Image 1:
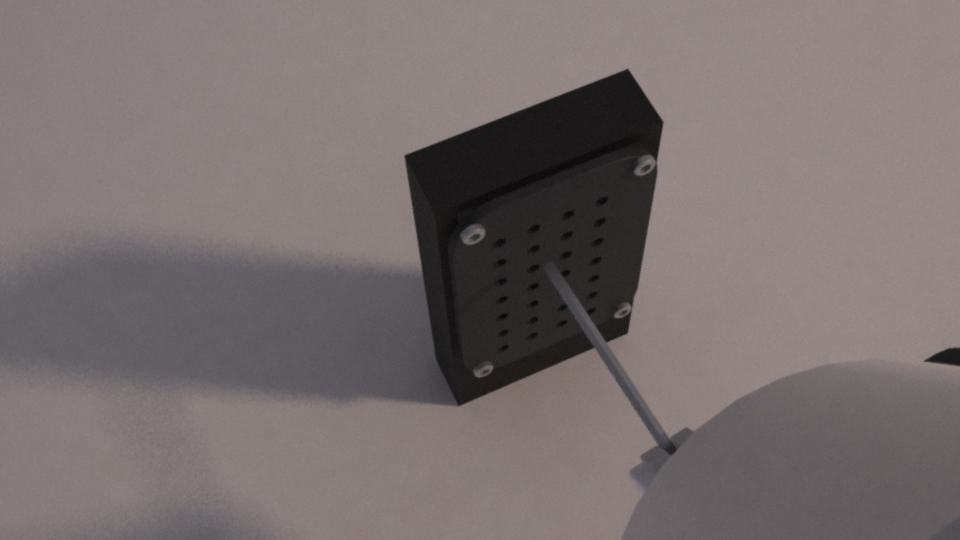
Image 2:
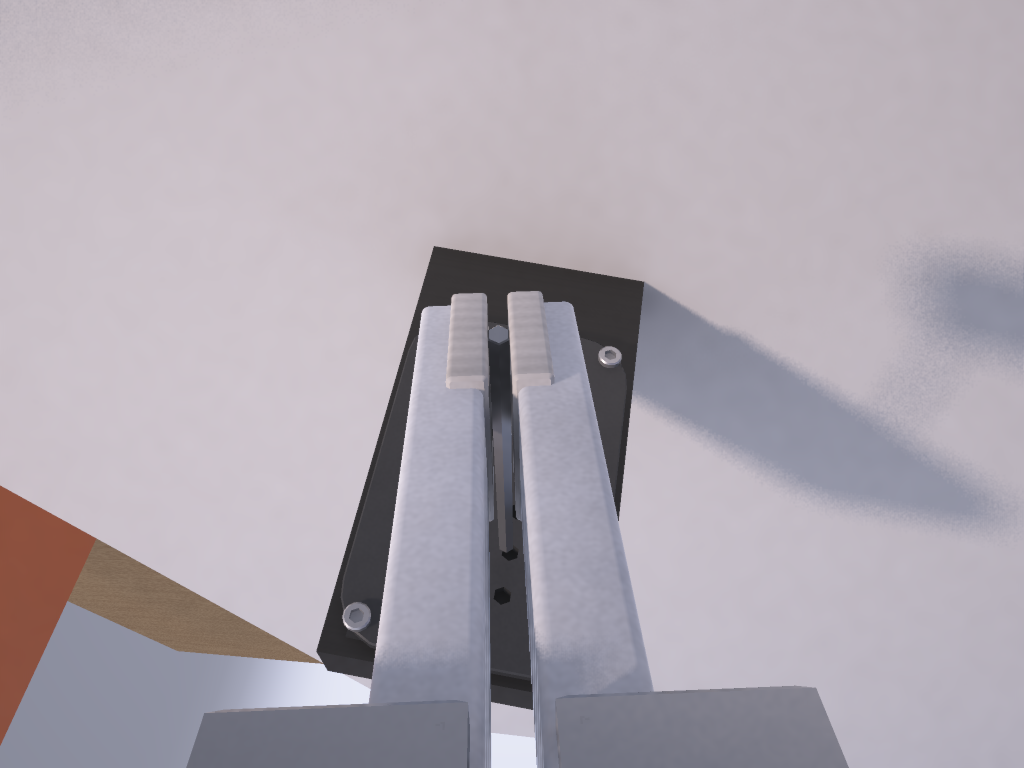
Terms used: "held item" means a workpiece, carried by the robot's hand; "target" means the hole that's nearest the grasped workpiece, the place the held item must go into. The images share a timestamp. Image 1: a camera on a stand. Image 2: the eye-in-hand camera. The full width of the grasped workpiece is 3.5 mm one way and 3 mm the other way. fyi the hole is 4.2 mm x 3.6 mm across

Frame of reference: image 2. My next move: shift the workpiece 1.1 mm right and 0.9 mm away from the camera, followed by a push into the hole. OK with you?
No. Tilt the workpiece's tail end 4 degrees right, pivoting on its tip. Turn it 12 degrees clockwise, as seen from its tail end. Then make that move, and guide it straight in.
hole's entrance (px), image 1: (533, 249)
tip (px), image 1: (547, 264)
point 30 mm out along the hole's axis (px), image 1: (585, 343)
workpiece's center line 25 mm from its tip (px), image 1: (597, 341)
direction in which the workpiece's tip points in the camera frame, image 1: [-0.47, -0.76, 0.44]
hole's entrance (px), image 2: (510, 552)
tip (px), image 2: (506, 545)
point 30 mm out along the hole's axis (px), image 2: (518, 499)
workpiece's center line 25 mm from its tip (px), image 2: (504, 498)
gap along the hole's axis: 6.1 mm
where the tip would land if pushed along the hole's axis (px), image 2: (504, 555)
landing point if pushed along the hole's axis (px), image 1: (537, 246)
